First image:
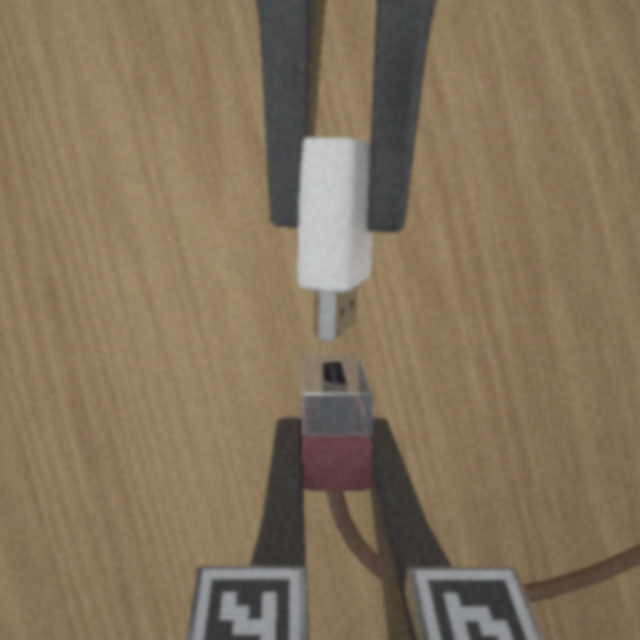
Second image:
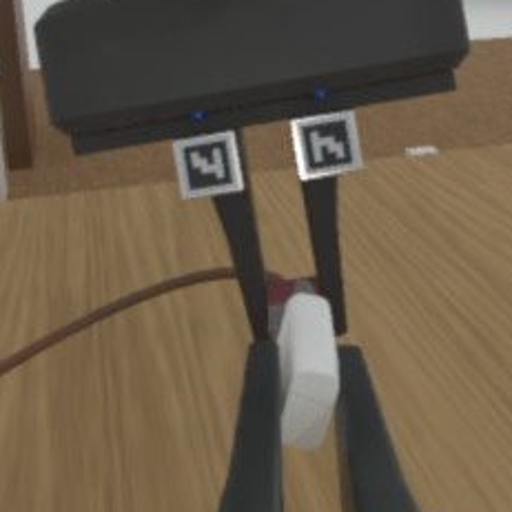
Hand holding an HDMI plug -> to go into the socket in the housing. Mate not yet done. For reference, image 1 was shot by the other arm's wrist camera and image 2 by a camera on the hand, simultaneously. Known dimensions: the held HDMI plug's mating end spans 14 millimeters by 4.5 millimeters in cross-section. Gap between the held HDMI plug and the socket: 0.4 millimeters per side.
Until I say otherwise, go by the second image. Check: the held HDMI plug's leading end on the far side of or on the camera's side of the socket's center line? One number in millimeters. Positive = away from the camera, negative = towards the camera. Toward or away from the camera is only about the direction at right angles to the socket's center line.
-31
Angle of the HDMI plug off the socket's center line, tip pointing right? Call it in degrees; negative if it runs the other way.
1
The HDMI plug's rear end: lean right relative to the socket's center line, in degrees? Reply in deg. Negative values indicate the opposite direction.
-1
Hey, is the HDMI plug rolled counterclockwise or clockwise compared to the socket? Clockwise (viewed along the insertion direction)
clockwise
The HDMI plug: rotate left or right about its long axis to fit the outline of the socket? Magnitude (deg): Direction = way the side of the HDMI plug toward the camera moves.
22° left
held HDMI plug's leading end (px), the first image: (334, 329)
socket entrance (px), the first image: (333, 371)
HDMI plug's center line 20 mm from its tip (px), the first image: (338, 219)
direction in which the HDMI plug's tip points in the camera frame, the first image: [-0.02, 0.99, 0.13]
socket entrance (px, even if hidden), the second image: (303, 362)
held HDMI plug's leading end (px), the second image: (299, 305)
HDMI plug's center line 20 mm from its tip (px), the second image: (304, 362)
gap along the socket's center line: 20 mm
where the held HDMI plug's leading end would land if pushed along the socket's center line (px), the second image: (294, 261)
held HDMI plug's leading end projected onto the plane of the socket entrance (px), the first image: (332, 435)
